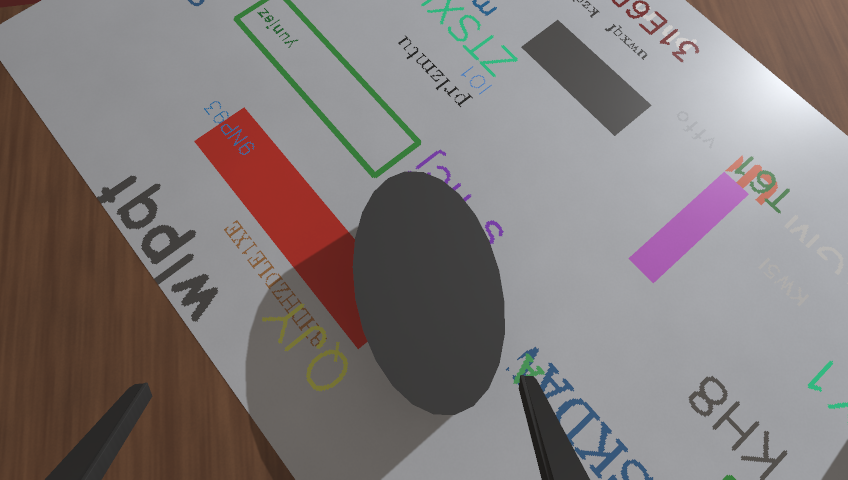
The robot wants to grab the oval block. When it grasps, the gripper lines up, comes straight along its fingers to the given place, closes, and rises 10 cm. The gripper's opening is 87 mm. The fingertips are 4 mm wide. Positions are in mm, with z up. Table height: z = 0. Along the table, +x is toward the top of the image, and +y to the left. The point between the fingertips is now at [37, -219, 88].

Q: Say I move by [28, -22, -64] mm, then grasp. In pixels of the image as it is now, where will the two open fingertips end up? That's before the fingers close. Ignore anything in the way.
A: [309, 310] and [541, 306]

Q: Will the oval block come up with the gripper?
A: Yes
